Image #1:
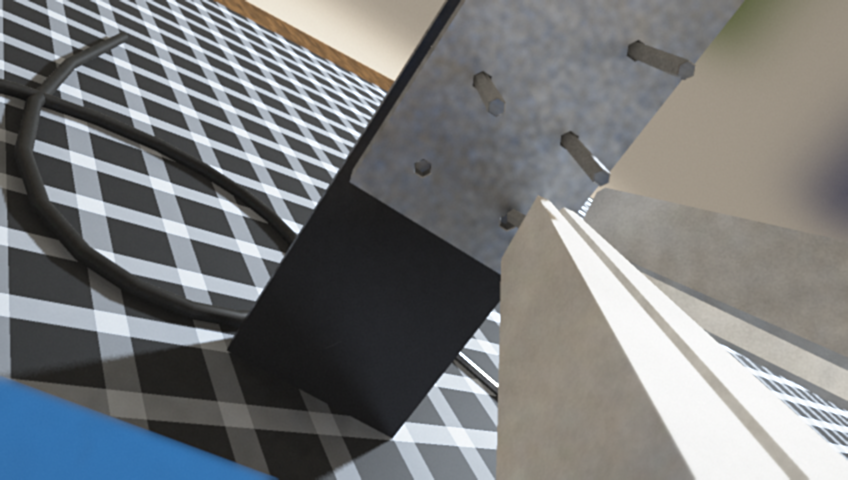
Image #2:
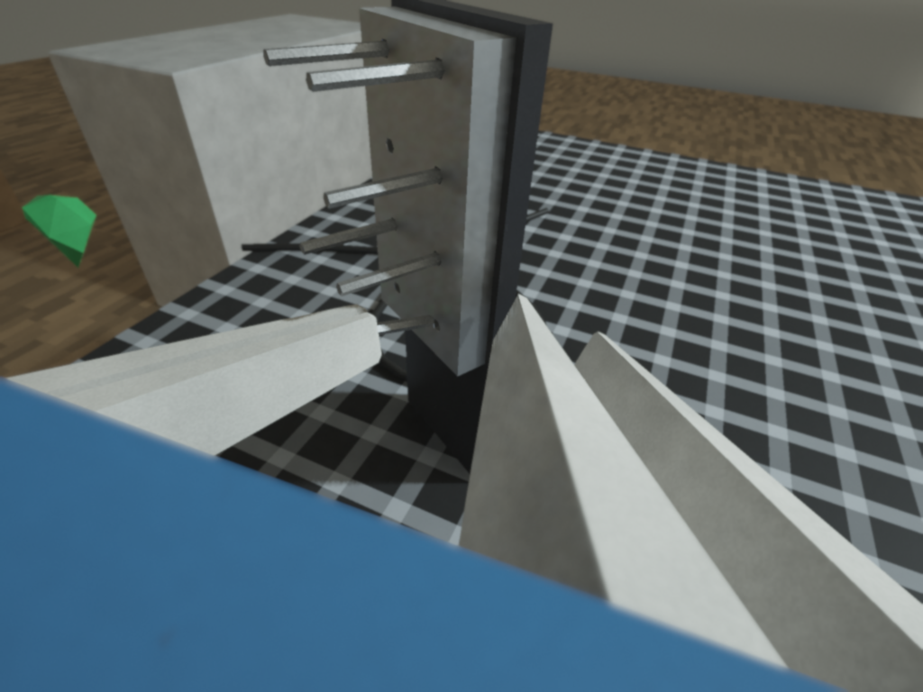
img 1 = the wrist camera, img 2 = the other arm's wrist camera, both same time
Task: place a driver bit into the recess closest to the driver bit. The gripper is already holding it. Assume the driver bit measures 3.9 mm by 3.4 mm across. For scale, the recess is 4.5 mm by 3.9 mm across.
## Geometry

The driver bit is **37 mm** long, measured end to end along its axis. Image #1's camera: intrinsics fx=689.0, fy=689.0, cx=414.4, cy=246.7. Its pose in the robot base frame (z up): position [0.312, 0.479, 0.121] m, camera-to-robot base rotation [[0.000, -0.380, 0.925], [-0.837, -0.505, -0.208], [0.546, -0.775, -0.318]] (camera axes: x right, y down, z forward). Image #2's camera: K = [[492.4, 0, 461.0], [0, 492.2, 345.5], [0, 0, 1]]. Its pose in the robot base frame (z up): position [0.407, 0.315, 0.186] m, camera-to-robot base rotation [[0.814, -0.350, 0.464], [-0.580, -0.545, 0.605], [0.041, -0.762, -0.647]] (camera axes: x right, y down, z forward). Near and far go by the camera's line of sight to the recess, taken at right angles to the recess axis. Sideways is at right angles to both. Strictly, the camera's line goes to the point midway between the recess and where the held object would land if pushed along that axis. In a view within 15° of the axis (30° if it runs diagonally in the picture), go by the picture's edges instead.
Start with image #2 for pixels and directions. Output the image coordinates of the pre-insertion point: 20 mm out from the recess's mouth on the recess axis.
(383, 345)
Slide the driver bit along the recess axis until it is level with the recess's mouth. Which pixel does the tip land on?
(435, 318)
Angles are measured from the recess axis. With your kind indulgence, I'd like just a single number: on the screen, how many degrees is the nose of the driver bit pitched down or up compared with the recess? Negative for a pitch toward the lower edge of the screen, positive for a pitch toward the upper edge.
-10°
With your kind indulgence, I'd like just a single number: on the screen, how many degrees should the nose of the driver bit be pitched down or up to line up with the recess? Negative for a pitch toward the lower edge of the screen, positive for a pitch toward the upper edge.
+10°
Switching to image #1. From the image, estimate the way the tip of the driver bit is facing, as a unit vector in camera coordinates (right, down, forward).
[-0.10, -0.19, 0.98]
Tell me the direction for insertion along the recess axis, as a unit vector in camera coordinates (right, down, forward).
[0.00, -0.38, 0.92]
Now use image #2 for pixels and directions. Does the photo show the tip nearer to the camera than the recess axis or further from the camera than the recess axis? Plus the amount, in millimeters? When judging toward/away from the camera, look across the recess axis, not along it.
1.4 mm nearer
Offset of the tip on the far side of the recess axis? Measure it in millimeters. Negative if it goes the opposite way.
-1.4
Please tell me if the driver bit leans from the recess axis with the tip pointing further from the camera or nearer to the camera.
further
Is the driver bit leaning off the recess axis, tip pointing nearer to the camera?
no
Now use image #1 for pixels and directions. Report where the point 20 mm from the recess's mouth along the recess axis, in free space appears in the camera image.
(518, 252)
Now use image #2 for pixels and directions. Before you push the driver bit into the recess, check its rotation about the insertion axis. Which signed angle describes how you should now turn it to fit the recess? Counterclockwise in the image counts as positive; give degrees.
-7°
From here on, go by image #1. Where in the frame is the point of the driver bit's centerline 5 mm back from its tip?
(518, 219)
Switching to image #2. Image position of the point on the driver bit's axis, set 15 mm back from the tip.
(392, 326)
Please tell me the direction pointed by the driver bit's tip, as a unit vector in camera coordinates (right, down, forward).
[0.80, -0.16, 0.58]
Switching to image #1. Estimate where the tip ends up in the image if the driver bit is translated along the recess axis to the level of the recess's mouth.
(512, 214)
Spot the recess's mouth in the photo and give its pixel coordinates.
(508, 222)
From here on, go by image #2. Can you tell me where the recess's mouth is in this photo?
(436, 325)
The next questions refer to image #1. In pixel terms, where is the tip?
(513, 216)
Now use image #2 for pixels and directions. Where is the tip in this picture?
(431, 320)
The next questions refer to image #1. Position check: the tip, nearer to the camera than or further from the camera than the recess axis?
nearer
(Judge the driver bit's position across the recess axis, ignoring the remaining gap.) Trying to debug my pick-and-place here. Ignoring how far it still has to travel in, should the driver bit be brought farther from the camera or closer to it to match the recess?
Farther
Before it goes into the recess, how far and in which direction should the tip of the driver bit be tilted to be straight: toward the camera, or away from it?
8° toward the camera
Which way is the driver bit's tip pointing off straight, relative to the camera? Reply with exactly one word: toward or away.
away
